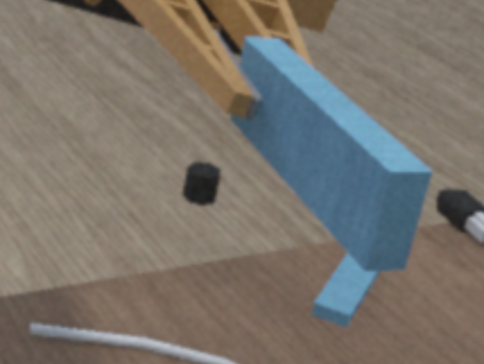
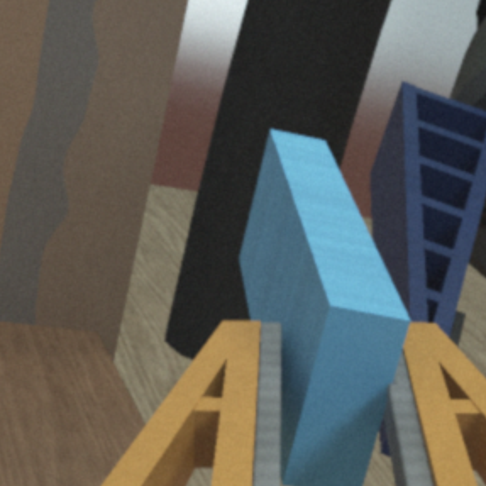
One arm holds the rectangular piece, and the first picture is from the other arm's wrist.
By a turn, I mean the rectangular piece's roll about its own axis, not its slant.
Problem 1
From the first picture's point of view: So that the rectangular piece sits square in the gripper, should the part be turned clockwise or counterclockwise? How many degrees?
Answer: Clockwise, 13 degrees
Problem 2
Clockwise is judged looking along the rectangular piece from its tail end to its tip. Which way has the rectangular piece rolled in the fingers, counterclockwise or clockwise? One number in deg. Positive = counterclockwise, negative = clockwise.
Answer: -13
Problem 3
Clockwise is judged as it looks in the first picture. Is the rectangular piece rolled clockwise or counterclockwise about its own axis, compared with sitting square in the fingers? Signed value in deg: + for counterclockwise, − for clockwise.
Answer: 13
